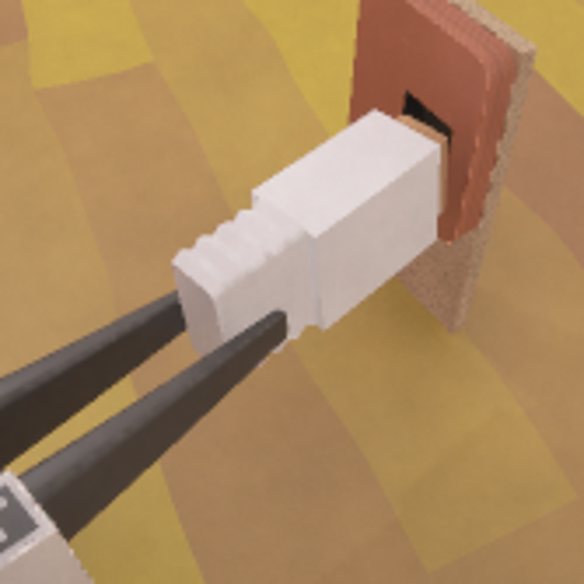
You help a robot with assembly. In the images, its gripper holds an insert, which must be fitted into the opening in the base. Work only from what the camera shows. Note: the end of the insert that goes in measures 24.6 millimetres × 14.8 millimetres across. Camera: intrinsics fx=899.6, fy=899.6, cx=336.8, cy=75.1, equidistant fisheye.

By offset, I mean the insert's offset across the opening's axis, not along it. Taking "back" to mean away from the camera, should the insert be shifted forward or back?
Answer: back

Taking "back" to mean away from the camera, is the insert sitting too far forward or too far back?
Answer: too far forward

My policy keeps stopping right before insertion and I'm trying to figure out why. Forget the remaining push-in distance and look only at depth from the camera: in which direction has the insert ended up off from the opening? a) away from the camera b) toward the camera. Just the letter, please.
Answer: b

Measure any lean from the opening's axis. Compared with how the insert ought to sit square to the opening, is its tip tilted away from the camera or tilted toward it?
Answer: Away from the camera

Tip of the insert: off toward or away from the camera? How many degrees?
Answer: Away, 3.7°

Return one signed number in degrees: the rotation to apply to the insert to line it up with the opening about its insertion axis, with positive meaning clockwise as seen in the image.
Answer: 6.6

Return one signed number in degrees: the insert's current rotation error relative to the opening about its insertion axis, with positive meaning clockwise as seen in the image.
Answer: -6.6

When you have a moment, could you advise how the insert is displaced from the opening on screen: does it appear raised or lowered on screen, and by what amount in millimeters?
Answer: Lowered, 3.2 mm

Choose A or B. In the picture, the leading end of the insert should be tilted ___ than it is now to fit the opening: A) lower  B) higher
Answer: A

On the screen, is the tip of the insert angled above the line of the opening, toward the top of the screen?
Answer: Yes

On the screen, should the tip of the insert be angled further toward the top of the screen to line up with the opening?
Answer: No
